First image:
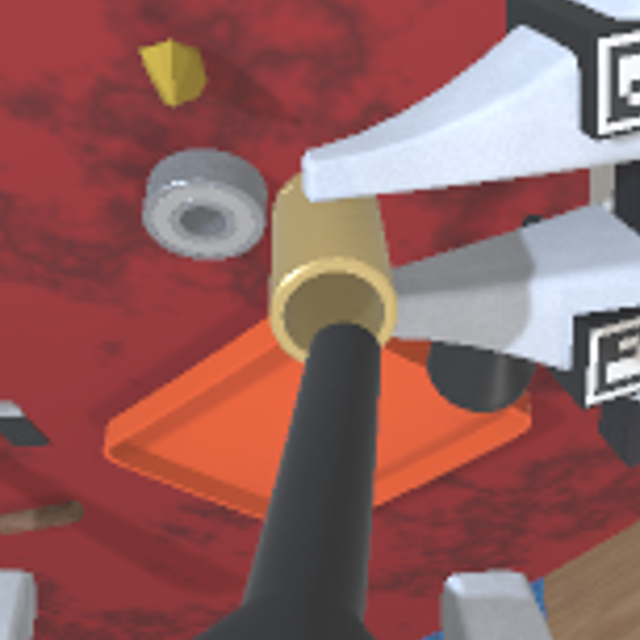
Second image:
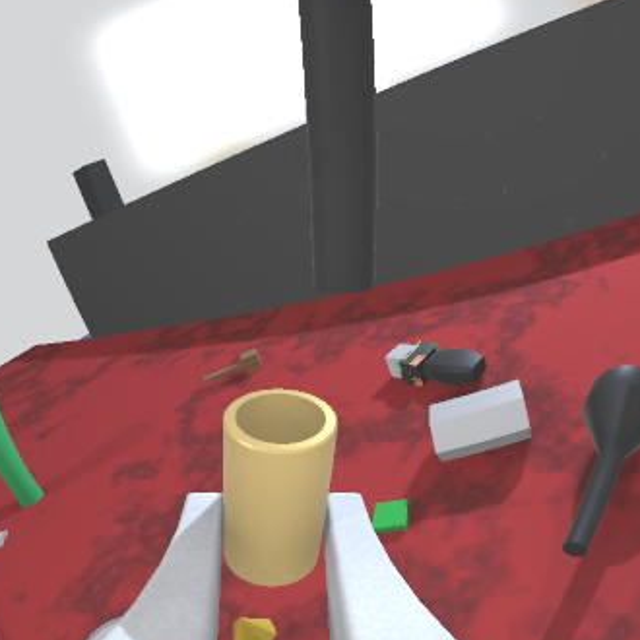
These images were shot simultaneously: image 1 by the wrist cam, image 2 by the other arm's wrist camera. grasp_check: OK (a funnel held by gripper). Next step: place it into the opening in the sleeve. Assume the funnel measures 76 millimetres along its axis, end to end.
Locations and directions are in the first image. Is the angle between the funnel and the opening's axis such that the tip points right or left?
Right
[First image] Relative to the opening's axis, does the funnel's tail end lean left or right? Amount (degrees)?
Left, 7.4°
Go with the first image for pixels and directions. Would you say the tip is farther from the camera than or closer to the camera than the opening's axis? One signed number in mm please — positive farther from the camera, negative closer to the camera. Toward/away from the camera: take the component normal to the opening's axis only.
-8.1
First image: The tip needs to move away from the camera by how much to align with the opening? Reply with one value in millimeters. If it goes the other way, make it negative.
8.1
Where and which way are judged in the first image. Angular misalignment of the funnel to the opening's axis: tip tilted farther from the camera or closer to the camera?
Closer
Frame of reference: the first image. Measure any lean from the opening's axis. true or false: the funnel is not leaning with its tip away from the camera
true
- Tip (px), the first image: (345, 352)
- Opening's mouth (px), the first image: (334, 316)
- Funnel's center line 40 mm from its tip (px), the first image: (304, 600)
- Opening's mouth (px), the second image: (280, 416)
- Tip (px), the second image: (343, 286)
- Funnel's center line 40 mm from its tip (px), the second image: (335, 10)
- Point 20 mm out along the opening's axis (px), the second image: (286, 302)
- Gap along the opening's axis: 22.8 mm
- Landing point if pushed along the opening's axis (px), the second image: (331, 419)
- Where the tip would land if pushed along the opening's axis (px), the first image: (337, 265)
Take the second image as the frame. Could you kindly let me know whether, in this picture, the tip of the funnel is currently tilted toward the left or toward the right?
The tip is tilted toward the right.
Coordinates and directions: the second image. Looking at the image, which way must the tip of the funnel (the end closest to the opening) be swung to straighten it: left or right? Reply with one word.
left
